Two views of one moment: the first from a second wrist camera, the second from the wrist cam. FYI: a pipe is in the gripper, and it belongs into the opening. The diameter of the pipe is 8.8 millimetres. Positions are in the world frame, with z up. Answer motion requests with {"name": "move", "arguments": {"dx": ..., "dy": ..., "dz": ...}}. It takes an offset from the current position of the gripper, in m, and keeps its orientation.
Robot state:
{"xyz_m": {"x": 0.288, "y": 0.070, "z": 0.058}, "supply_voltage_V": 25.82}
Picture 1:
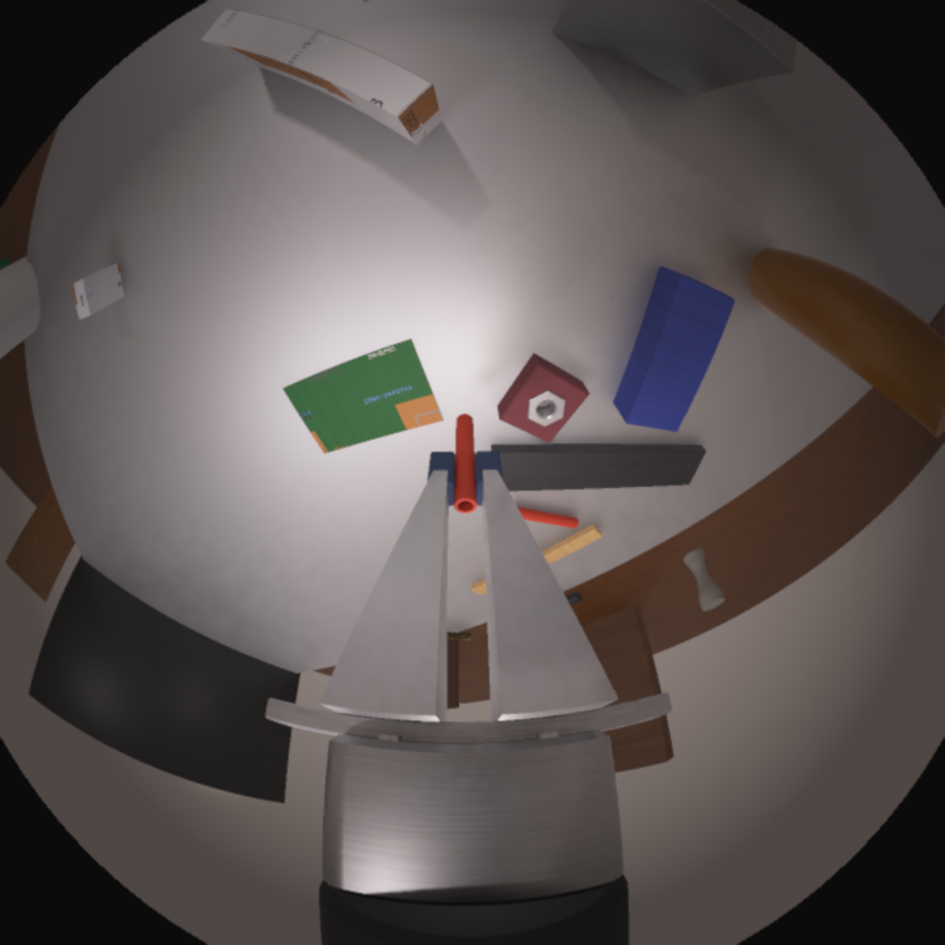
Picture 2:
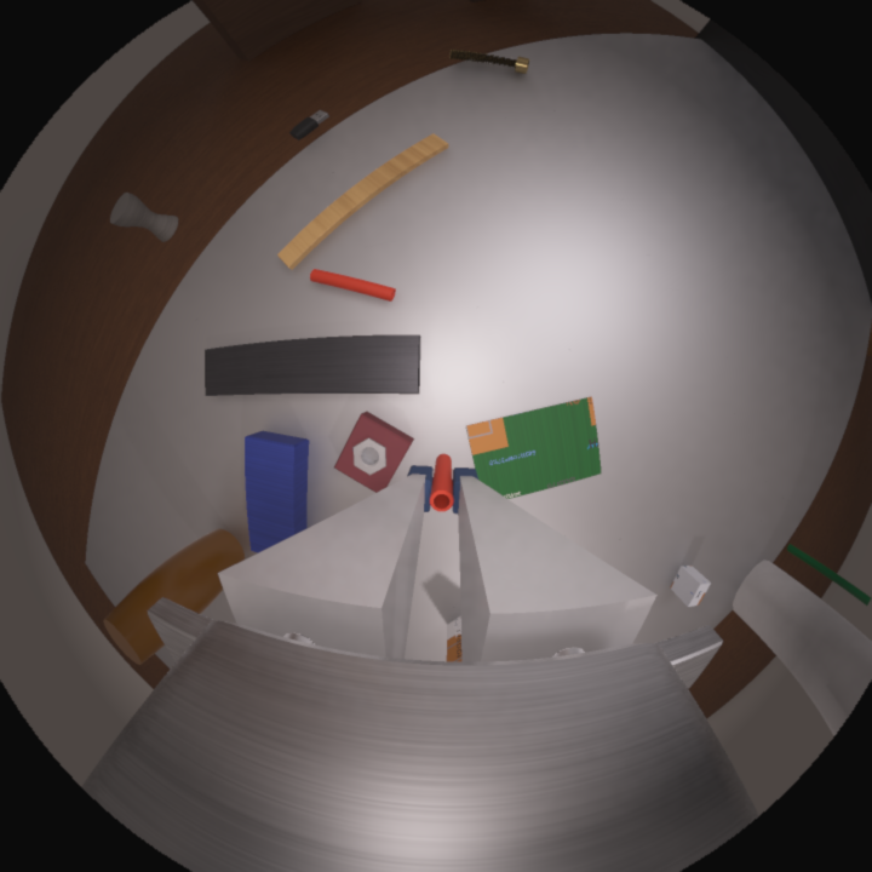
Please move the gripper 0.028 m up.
{"name": "move", "arguments": {"dx": 0.000, "dy": 0.000, "dz": 0.028}}

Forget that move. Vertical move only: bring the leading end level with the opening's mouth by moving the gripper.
{"name": "move", "arguments": {"dx": 0.000, "dy": 0.000, "dz": -0.008}}
